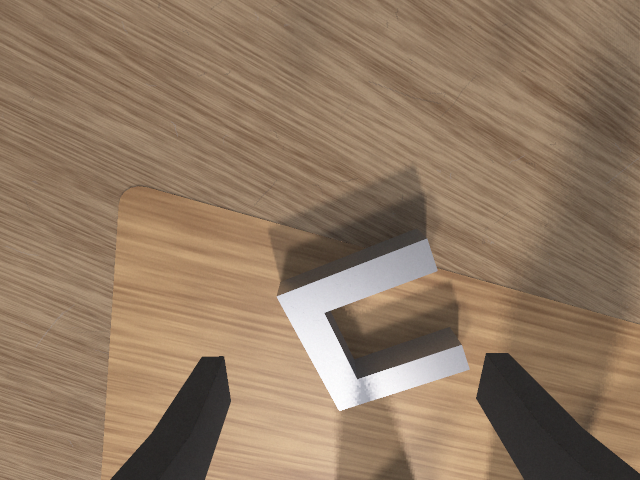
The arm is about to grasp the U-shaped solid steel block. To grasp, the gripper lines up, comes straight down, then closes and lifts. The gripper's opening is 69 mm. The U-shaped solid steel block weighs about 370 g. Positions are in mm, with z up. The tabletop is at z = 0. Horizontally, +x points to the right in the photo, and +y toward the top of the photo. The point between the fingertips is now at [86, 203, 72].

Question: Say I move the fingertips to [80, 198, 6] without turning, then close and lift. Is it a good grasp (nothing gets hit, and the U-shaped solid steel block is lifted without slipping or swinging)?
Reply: No

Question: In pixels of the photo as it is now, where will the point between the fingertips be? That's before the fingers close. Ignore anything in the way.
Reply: [326, 280]

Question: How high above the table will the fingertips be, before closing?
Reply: 6 mm
